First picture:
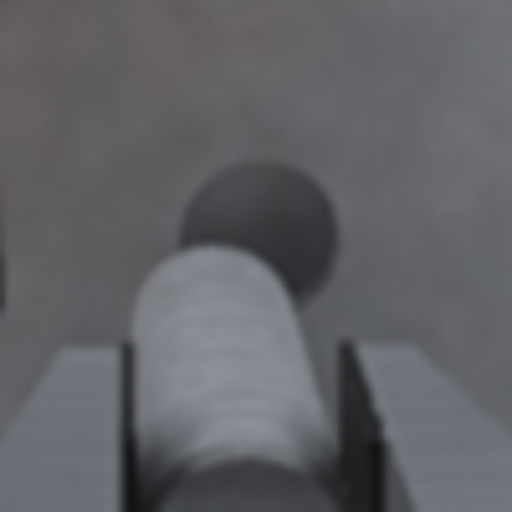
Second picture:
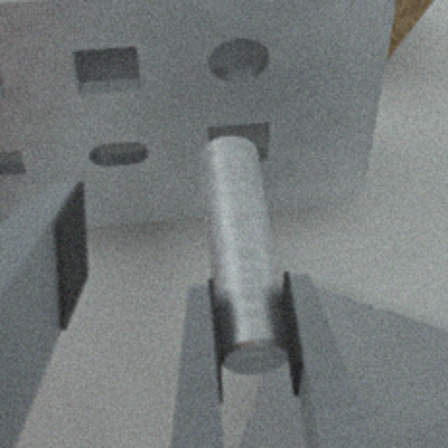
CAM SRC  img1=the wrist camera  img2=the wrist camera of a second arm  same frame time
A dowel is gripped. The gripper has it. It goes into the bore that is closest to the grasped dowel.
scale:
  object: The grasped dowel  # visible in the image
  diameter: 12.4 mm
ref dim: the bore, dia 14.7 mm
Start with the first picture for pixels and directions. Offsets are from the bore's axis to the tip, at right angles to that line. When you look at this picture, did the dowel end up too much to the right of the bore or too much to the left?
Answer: left
